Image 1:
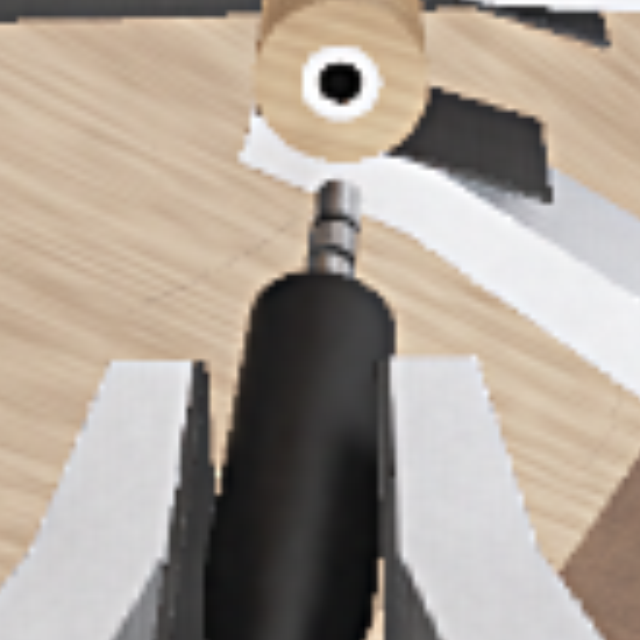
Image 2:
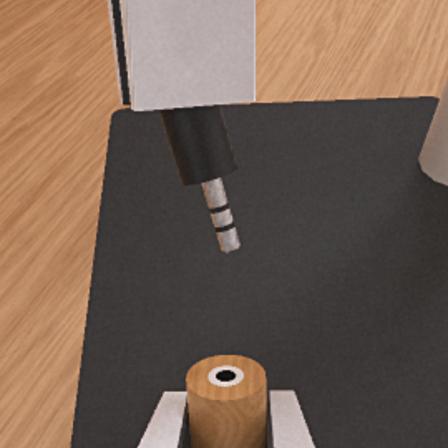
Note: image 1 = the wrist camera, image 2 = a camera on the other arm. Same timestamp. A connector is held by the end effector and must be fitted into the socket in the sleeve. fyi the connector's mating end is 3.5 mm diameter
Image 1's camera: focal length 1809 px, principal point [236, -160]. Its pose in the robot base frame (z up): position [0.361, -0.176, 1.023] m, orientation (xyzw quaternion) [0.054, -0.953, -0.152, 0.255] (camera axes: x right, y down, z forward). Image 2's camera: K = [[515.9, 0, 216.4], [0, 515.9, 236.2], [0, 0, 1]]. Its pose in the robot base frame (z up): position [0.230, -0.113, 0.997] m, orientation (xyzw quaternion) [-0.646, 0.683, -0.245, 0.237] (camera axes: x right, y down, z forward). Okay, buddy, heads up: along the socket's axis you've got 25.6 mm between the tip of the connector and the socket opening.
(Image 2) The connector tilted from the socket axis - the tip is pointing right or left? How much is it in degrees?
13° right

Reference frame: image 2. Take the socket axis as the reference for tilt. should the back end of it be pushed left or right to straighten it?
right

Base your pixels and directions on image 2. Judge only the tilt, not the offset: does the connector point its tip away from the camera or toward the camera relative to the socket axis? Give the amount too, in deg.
1° toward

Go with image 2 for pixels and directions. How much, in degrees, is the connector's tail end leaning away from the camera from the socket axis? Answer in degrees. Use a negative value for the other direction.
1

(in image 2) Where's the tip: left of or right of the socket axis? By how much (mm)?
2.1 mm right

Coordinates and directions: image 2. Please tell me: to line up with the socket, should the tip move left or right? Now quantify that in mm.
2.1 mm left

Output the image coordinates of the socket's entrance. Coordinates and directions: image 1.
[340, 82]

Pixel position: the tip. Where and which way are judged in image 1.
[339, 193]

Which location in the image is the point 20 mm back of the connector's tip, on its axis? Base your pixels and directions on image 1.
[313, 393]

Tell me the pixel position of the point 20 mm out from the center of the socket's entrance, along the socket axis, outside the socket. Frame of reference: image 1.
[339, 185]

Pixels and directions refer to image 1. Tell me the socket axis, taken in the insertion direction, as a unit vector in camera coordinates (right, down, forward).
[0.06, -0.27, 0.96]

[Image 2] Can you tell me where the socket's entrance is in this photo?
[225, 375]

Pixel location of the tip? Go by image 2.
[231, 250]

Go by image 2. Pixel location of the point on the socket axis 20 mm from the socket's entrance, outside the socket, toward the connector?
[221, 280]

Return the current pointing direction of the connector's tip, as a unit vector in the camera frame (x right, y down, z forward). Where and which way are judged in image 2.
[0.28, 0.92, 0.28]

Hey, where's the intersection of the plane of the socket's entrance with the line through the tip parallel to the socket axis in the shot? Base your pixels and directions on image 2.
[236, 374]

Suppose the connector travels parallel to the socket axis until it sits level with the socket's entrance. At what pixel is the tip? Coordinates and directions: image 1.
[341, 59]

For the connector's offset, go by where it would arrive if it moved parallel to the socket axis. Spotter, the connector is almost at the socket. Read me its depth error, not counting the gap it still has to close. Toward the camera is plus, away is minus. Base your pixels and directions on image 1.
+2.2 mm

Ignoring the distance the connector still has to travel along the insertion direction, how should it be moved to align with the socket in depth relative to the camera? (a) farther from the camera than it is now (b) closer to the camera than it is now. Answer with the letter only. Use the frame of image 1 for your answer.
a
